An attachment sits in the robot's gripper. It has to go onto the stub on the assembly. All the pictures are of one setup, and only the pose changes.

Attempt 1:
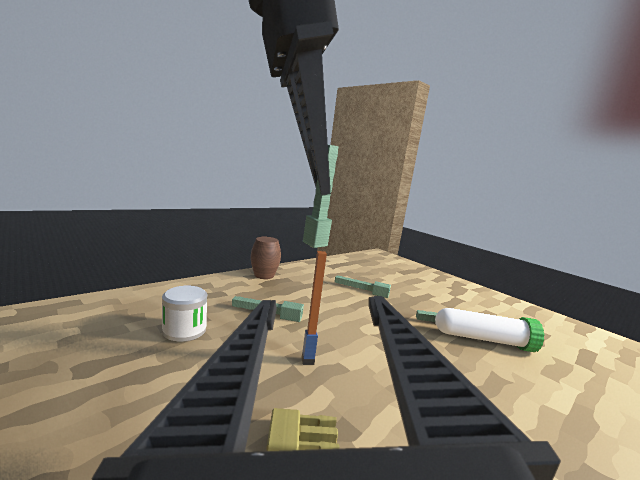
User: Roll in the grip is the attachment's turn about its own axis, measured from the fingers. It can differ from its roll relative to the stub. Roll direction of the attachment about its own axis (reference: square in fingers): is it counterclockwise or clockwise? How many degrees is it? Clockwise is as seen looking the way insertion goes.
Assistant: Counterclockwise, 31°
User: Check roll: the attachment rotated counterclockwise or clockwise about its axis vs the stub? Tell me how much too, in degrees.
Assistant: Counterclockwise, 30°
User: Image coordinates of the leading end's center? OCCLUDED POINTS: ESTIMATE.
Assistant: (315, 243)
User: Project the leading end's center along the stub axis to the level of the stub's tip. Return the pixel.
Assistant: (314, 248)

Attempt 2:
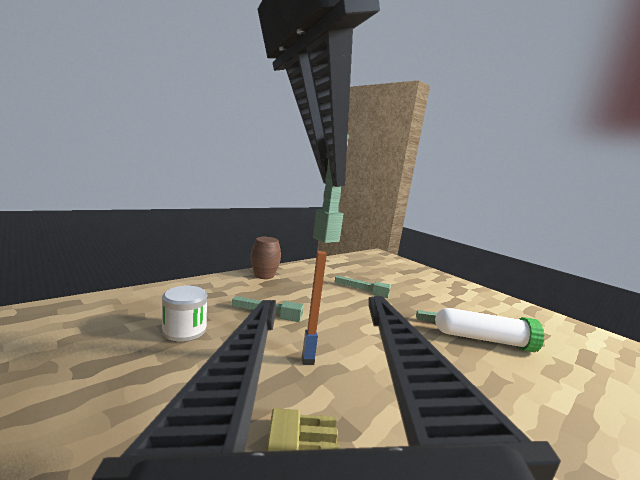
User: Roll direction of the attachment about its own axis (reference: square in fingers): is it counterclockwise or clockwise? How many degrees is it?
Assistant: Counterclockwise, 16°
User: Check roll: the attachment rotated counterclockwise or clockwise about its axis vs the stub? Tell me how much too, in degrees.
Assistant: Counterclockwise, 27°
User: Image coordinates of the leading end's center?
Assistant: (326, 239)
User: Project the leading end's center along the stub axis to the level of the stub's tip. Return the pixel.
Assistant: (324, 254)

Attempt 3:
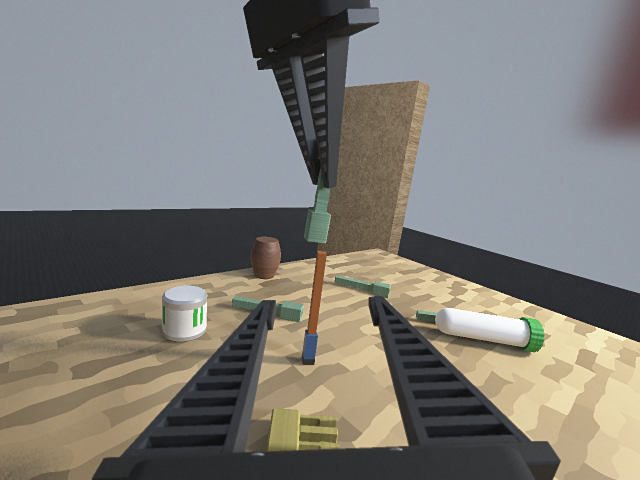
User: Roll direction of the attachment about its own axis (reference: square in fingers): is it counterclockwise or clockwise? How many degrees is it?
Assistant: Clockwise, 18°
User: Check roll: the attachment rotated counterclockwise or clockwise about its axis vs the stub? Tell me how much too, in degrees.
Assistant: Counterclockwise, 1°
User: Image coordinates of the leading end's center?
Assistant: (314, 240)
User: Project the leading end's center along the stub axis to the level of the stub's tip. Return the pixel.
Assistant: (313, 252)

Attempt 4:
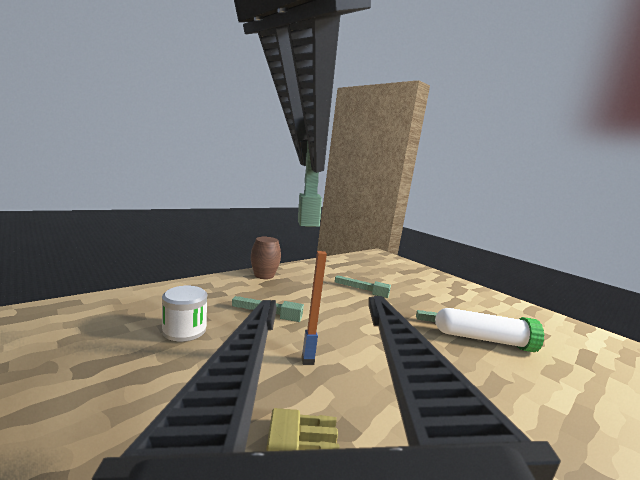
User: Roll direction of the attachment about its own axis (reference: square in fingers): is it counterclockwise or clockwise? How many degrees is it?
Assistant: Clockwise, 19°
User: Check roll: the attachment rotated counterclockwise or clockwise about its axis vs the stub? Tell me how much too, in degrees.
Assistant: 0°
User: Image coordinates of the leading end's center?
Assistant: (308, 223)
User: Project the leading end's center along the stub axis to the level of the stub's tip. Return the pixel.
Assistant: (305, 251)
